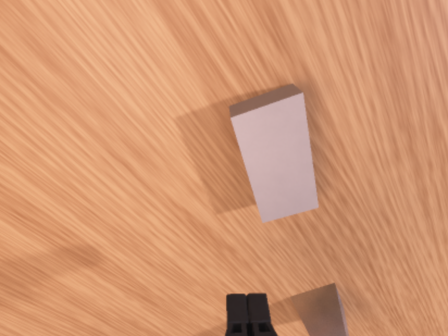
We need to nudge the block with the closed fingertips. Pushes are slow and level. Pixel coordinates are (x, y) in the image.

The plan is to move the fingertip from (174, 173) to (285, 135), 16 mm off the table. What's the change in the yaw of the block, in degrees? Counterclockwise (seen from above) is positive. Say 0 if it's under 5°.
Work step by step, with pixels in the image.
In the image, it goes mostly right.
The center of mass is at (276, 159). Projected to the push's height, it's at (277, 163).
The push's line passes above the center of mass.
Pushing right, above the center of mass, turns it clockwise.
Answer: -47
